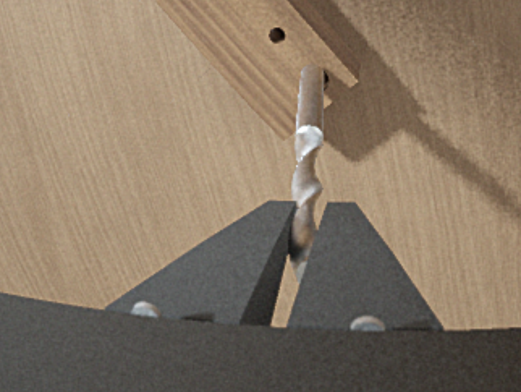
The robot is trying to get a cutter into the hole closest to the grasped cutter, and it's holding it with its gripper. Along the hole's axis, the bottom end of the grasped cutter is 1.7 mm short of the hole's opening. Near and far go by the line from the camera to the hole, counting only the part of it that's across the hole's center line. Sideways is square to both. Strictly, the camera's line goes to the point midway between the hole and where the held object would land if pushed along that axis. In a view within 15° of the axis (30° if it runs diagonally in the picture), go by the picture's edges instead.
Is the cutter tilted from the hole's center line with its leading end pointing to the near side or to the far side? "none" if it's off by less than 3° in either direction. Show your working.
Leading end at [312, 73]
50 mm back along its center line: [308, 148]
If it were straight, that would be at [291, 126]
The difference has a component of 15.7 px to the far side
At about 3.19 px/mm, that's 15.7 / 3.19 = 4.9 mm
Its back end leans asin(4.9 / 50) = 6° that way, so its leading end points to the near side
Answer: near side
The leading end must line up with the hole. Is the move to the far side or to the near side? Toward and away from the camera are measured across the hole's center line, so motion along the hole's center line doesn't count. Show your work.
Leading end at [312, 73], hole at [317, 80]
Gap along the axis ≈ 1.7 mm
Pushed straight in, it lands at [313, 72]
Its miss has a component of 6.6 px to the near side
Scale that way ≈ 2.58 px/mm
Offset = 6.6 / 2.58 = 2.6 mm
Answer: far side
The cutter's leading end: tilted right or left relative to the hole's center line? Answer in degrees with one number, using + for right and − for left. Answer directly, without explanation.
-8
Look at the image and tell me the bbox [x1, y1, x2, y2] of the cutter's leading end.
[303, 65, 321, 81]
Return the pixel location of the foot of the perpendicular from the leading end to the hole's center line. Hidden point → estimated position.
[316, 82]
